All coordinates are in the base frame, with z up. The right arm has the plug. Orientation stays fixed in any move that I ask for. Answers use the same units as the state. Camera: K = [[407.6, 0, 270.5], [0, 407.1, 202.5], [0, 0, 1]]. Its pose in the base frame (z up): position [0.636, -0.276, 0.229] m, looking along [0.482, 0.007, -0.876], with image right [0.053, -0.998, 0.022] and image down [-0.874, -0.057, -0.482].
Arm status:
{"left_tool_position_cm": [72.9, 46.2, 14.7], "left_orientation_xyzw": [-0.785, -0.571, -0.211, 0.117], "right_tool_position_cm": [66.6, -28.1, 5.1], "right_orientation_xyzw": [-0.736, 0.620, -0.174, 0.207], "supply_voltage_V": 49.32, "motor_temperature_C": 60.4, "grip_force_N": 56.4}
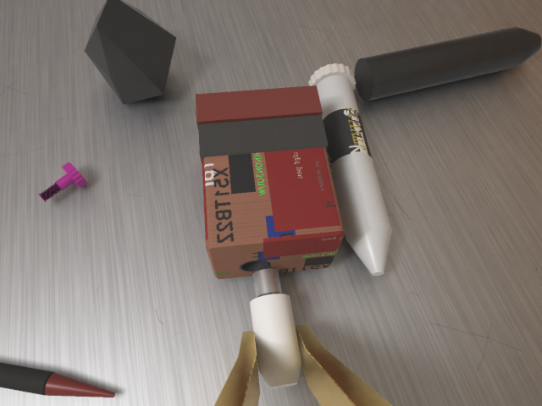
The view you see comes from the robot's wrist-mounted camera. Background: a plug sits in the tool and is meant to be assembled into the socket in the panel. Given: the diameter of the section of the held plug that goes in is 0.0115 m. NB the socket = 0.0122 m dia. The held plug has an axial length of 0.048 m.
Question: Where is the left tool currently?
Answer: [72.9, 46.2, 14.7]
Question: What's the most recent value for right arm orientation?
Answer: [-0.736, 0.620, -0.174, 0.207]
